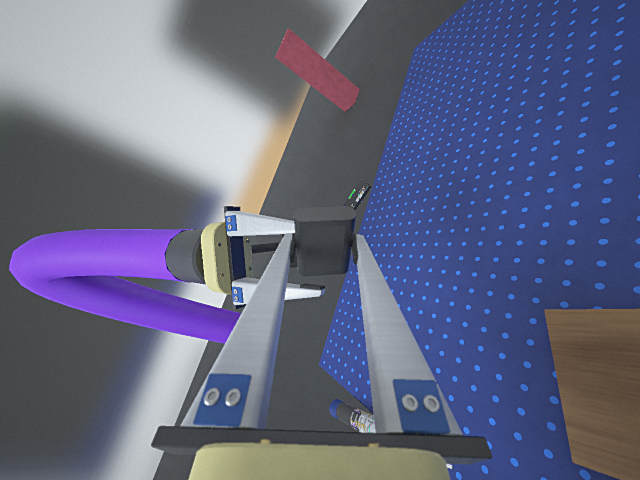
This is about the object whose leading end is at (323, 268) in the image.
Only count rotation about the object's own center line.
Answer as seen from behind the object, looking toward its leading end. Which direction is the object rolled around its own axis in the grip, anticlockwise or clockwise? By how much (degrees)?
anticlockwise, 6 deg
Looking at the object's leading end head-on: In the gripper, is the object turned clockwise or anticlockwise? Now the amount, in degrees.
clockwise, 6 deg
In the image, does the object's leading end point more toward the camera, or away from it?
away
